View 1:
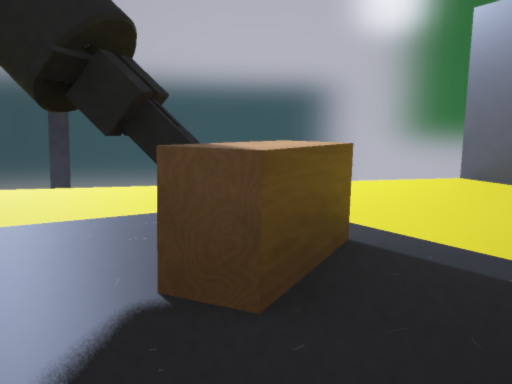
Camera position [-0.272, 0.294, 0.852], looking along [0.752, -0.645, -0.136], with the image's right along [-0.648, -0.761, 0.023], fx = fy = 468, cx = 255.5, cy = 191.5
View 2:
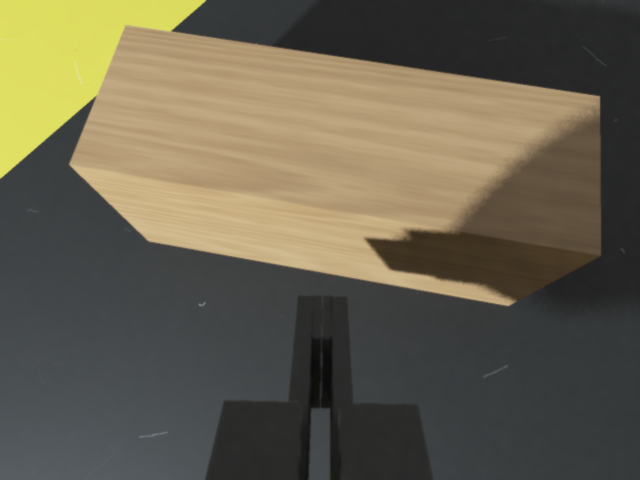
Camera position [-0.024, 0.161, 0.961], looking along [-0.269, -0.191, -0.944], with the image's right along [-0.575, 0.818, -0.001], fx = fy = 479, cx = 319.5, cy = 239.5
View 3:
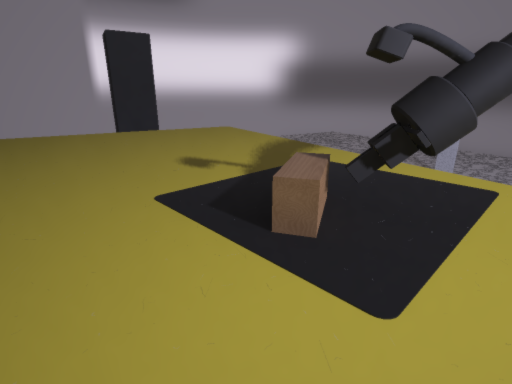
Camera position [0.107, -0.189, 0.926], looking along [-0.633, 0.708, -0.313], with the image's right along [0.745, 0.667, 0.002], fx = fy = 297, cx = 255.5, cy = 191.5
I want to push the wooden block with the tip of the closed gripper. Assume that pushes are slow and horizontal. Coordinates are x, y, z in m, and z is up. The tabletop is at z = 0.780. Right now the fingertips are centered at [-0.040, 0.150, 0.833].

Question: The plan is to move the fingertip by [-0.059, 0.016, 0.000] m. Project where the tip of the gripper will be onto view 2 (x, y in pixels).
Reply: [483, 196]

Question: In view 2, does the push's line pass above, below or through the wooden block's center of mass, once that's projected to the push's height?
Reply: Below it

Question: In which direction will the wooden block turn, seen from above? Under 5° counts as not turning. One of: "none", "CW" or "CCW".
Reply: CCW
